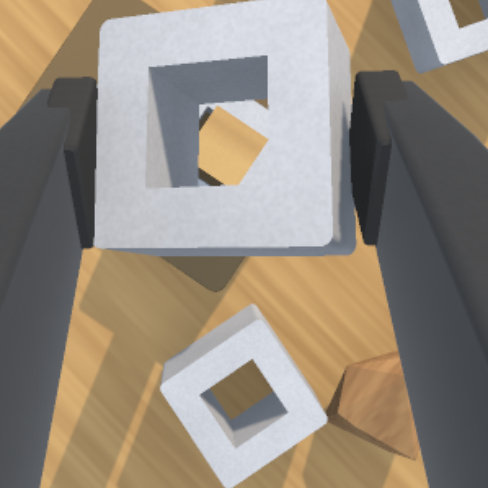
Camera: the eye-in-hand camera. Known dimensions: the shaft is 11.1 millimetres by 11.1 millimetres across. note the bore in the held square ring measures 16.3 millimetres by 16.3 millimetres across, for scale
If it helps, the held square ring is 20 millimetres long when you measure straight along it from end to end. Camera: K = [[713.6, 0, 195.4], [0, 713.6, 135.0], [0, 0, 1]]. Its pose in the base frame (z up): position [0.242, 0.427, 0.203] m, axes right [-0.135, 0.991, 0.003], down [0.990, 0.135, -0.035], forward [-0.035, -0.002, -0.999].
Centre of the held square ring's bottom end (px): x=248, y=152
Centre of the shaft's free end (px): x=225, y=147
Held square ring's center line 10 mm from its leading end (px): x=229, y=138
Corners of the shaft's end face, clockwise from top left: x=217, y=105, x=268, y=139, x=234, y=191, x=182, y=156
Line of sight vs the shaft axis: 3 degrees
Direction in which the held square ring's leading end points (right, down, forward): [0.34, 0.21, 0.92]
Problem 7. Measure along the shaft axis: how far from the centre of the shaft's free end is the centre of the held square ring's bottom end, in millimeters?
Can't tell exactly from nearly end-on: probably 15 to 29 mm. A side view would help.
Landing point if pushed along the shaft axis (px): x=240, y=153
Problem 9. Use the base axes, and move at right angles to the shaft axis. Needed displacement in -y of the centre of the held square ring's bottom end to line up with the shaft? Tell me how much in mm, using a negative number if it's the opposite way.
2.8
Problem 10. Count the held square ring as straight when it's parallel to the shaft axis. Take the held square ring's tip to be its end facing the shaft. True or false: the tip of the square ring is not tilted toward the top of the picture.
True
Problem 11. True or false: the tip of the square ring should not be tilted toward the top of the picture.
False
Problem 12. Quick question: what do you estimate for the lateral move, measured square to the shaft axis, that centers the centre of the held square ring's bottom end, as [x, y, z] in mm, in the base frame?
[-0.6, -2.8, 0.0]
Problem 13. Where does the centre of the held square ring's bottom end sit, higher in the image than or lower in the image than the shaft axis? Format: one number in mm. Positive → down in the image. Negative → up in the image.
0.9
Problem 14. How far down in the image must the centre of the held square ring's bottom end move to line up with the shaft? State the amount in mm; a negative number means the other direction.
-0.9
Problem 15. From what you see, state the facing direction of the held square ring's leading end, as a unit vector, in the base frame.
[0.13, 0.37, -0.92]
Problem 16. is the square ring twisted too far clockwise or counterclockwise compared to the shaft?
counterclockwise
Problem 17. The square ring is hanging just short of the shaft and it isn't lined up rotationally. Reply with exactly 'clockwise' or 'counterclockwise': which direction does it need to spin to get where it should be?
clockwise
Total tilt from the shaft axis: 23 degrees
